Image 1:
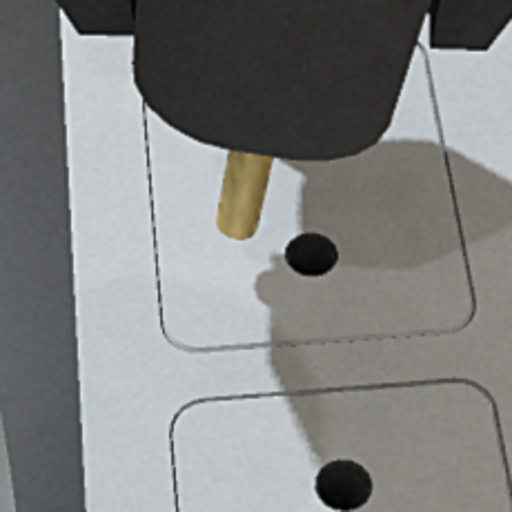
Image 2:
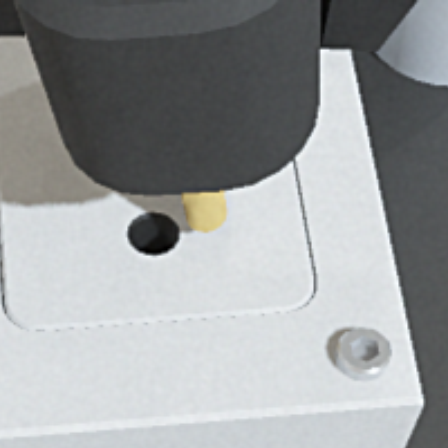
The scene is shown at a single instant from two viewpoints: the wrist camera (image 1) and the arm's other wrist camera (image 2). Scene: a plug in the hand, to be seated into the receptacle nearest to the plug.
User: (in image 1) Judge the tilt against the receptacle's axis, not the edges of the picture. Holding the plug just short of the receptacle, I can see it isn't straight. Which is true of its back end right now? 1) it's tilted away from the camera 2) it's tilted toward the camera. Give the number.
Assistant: 1

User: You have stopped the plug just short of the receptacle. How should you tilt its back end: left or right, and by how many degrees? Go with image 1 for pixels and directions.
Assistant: Left, 9°

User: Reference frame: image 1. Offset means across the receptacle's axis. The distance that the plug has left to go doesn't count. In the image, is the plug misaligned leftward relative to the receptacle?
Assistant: Yes

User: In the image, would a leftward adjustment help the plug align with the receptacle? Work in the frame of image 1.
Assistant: No

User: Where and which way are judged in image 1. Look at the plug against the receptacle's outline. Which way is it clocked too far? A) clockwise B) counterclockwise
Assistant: A

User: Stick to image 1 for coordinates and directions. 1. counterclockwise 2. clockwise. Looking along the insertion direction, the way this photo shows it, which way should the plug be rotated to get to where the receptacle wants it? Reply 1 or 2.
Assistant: 1

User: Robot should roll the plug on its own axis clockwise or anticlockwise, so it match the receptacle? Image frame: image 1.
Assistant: anticlockwise
